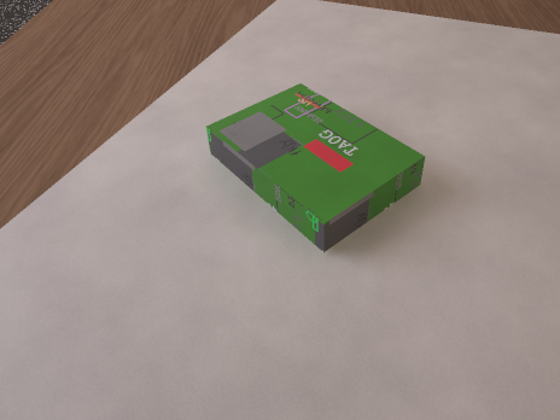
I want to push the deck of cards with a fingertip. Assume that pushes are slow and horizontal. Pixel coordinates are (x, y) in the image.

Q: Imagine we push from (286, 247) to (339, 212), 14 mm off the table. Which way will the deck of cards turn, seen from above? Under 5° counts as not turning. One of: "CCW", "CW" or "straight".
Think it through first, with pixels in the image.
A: In the image, it goes mostly right.
The center of mass is at (310, 154). Projected to the push's height, it's at (310, 147).
The push's line passes below the center of mass.
Pushing right, below the center of mass, turns it counterclockwise.
Answer: CCW
